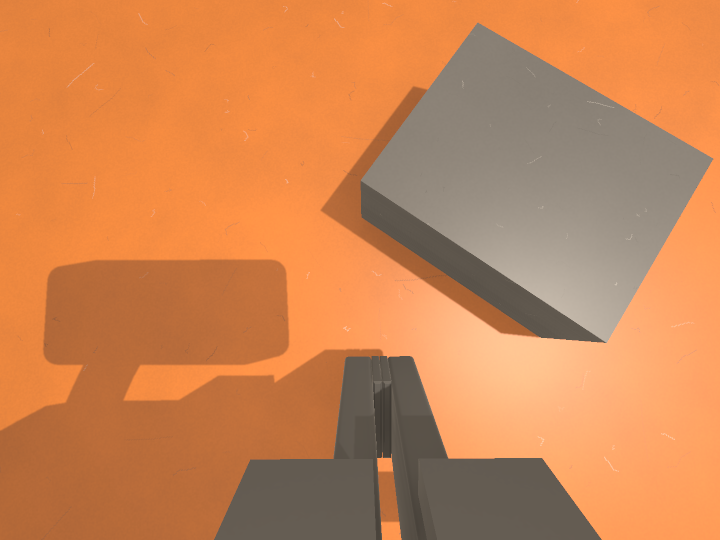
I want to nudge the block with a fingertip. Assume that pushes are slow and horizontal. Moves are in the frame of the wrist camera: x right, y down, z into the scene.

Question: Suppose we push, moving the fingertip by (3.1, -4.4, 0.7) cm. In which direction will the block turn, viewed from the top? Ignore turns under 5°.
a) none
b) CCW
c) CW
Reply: a
